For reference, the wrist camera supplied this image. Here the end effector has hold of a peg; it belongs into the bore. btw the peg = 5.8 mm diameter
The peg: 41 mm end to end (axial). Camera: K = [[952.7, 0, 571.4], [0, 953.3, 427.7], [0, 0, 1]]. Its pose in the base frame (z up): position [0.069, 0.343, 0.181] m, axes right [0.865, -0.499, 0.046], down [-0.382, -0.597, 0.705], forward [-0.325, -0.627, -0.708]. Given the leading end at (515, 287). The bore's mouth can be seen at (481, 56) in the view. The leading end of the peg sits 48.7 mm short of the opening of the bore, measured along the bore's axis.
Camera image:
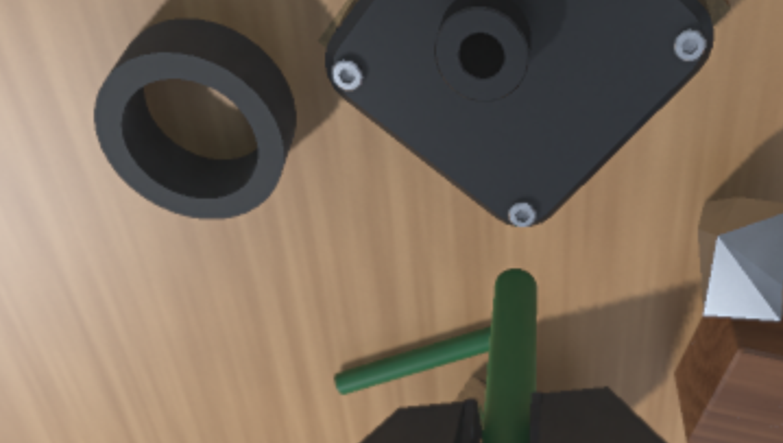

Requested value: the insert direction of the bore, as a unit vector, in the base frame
[0.02, -0.07, -1.00]
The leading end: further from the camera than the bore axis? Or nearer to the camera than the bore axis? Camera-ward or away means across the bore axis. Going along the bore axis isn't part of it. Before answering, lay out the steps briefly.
Leading end at (515, 287), bore at (481, 56)
Gap along the axis ≈ 48.7 mm
Pushed straight in, it lands at (531, 131)
Its miss has a component of 63.7 px further from the camera
Scale that way ≈ 5.73 px/mm
Offset = 63.7 / 5.73 = 11.1 mm
So: further
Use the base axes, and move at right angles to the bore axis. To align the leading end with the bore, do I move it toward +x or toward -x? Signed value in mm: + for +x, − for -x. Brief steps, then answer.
Move to the right ≈ -10.1 mm, along [0.75, -0.65, 0.07]
Move further from the camera ≈ -11.1 mm, along [-0.66, -0.75, 0.04]
x: -10.1 × 0.75 + -11.1 × -0.66 = -0.2 mm
So: -0.2
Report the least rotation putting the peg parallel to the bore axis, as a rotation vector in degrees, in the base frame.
[4, -5, 0]
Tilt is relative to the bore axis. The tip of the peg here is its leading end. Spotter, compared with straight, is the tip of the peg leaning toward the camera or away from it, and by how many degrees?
Away from the camera, 6°
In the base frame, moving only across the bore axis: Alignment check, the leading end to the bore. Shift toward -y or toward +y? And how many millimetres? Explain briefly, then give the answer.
Move to the right ≈ -10.1 mm, along [0.75, -0.65, 0.07]
Move further from the camera ≈ -11.1 mm, along [-0.66, -0.75, 0.04]
y: -10.1 × -0.65 + -11.1 × -0.75 = 14.9 mm
So: +y, 14.9 mm
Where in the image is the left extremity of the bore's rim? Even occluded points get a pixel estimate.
(459, 52)
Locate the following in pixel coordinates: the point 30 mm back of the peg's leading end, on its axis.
(510, 415)
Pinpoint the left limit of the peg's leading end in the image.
(494, 284)
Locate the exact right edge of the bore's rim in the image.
(504, 61)
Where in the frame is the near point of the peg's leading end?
(519, 268)
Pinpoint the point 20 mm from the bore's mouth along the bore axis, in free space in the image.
(470, 107)
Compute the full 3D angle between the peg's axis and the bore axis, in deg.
6°
